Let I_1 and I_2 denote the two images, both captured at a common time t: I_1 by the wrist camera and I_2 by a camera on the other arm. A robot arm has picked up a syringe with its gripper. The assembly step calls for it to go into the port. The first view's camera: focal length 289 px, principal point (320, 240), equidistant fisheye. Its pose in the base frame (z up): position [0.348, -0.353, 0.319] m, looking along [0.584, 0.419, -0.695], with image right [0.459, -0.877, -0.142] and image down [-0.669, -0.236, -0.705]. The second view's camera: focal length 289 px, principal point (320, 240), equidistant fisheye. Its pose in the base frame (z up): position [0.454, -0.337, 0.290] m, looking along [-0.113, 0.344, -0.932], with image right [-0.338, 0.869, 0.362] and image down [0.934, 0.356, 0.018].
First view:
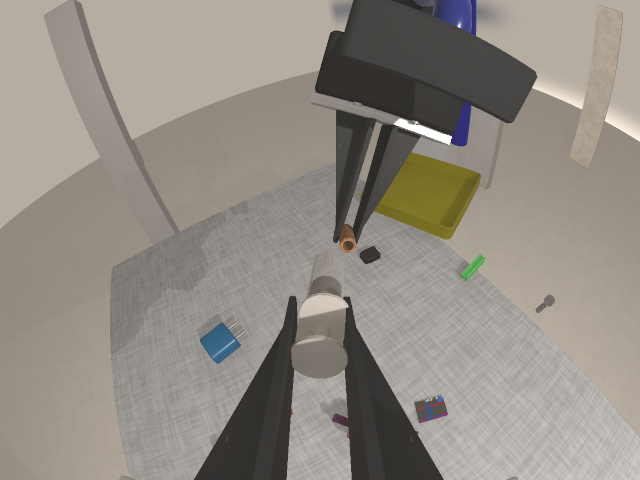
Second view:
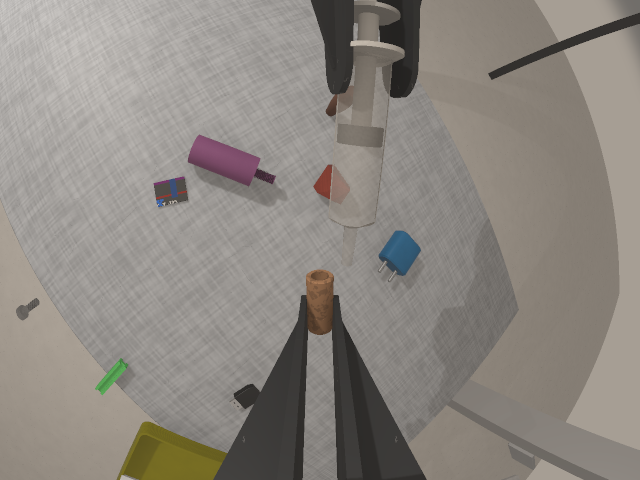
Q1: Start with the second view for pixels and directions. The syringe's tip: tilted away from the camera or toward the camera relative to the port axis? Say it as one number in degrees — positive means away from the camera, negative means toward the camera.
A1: 1
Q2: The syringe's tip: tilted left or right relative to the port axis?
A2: Left
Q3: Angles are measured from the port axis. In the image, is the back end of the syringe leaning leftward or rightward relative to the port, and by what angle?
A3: Rightward, 4°
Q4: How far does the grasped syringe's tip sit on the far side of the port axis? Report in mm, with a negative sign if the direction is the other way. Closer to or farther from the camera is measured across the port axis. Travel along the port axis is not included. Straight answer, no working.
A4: 6
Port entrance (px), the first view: (348, 245)
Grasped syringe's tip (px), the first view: (329, 251)
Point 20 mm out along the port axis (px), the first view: (350, 261)
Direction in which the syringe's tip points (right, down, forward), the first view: [0.07, -0.37, 0.92]
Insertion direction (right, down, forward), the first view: [0.02, -0.40, 0.92]
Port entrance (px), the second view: (319, 275)
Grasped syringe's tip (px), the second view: (346, 263)
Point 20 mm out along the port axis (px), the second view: (319, 223)
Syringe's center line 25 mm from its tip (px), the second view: (354, 198)
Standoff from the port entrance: 2 mm
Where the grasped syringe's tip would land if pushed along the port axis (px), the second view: (346, 268)
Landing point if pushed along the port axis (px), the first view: (329, 249)
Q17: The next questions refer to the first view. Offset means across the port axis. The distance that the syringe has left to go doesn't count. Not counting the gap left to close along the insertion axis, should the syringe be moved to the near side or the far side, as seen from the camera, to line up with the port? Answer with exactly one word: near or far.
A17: near
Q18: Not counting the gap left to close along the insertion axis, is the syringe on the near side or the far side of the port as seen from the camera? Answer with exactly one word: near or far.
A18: far
